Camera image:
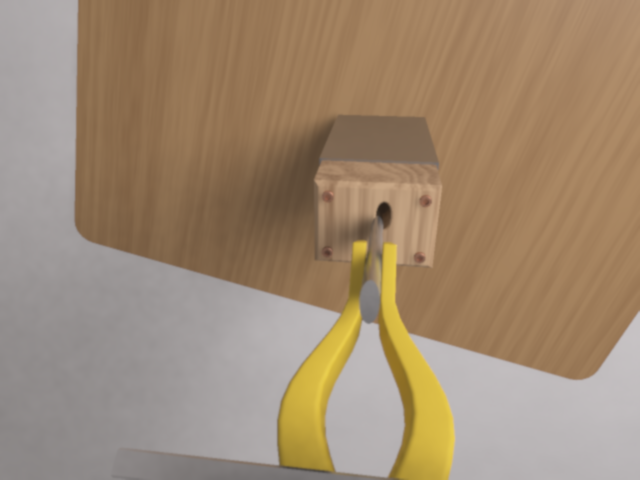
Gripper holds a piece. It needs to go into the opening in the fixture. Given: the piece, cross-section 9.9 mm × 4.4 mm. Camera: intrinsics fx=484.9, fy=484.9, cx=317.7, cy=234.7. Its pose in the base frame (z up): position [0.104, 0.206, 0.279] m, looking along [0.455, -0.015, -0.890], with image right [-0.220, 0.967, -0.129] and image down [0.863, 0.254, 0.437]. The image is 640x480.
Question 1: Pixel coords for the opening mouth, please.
[383, 216]
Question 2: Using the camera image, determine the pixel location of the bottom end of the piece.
[377, 228]
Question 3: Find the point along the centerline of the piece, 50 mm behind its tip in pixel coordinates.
[373, 264]
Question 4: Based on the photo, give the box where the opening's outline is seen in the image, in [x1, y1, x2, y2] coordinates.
[375, 202, 391, 229]
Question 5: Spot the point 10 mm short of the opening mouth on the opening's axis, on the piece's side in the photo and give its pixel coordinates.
[383, 227]
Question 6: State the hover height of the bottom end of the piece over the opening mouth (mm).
3.1 mm
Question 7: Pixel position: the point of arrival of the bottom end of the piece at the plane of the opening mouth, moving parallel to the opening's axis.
[377, 225]
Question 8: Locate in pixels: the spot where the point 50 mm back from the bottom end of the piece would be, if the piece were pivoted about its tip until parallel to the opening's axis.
[373, 304]
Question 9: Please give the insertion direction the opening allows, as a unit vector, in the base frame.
[0.00, 0.00, -1.00]
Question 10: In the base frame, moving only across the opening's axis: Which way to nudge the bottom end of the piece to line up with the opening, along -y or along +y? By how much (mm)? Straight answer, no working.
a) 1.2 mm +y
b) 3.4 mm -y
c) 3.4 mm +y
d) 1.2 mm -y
a
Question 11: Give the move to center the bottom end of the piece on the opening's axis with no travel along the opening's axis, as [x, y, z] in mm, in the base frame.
[-4.3, 1.2, 0.0]
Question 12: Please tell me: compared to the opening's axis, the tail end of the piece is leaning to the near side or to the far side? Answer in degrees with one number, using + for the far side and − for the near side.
-14
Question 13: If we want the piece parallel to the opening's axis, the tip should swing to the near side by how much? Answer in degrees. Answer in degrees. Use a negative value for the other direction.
+14
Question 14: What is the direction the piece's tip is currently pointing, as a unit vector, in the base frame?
[0.23, 0.07, -0.97]
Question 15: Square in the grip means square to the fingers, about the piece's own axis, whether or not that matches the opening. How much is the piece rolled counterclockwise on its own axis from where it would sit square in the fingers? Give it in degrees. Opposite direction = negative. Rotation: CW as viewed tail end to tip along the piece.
0
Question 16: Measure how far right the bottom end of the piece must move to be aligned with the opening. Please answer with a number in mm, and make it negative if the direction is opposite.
+2.2
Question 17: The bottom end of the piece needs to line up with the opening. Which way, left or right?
Right
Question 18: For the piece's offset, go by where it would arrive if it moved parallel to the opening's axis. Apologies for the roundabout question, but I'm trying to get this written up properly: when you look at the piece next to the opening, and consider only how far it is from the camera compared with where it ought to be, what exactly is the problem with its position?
It's too far from the camera
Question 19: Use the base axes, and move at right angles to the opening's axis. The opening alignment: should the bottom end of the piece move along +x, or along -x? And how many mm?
-x, 4.3 mm
